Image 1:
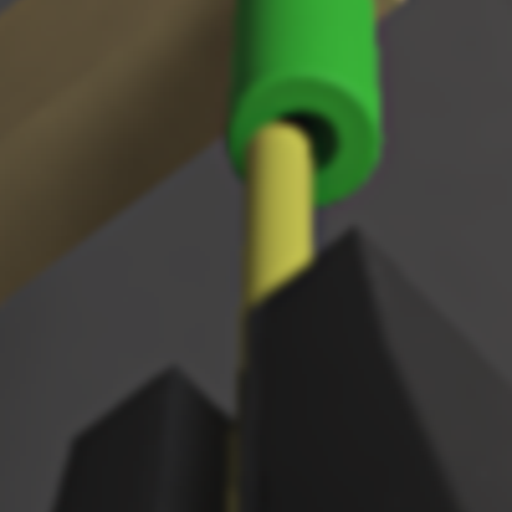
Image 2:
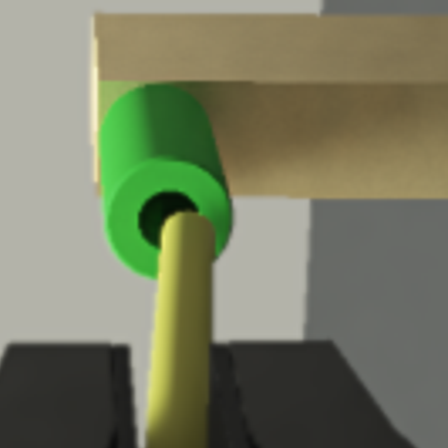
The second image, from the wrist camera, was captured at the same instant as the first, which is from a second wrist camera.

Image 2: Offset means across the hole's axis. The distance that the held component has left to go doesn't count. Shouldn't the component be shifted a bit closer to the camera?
Yes
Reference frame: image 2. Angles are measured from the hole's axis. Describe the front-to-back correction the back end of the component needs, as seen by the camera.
Leaning toward the camera
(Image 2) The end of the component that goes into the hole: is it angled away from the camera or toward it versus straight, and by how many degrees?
Toward the camera, 3.3°
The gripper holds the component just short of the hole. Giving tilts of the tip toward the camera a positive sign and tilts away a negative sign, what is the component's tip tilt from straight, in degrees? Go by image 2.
+3.3°
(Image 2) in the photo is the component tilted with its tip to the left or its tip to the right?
right
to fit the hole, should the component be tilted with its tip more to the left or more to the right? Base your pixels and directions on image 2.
left
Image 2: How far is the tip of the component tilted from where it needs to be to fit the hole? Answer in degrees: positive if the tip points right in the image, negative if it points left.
+5.0°
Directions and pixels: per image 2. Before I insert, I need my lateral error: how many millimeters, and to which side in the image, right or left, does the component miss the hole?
2 mm, right
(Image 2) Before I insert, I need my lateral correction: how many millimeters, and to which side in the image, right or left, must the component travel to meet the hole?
2 mm, left
